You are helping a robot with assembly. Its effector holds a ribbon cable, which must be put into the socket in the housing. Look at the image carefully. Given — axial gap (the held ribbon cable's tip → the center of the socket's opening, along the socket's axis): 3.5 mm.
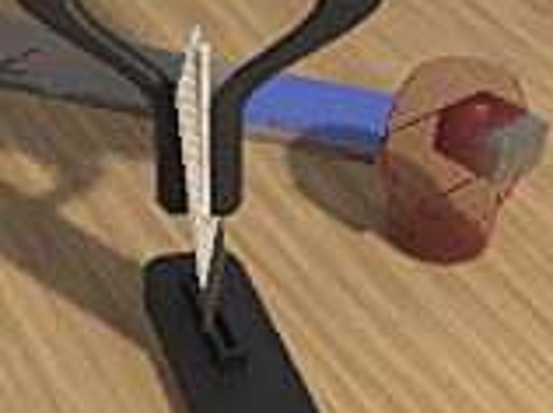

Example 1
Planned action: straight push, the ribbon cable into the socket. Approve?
No. Tilt the ribbon cable's back end 9 degrees right and 3 degrees to the far side, pivoting on its tip. Roll it 24 degrees counterclockwise, as seen from its back end. Then push it straight in.
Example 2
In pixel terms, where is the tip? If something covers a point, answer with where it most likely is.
(215, 293)
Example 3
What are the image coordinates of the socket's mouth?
(215, 309)
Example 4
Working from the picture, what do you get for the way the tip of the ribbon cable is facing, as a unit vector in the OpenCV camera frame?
[0.09, 0.71, 0.70]
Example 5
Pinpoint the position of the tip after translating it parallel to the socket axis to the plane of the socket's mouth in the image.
(214, 308)
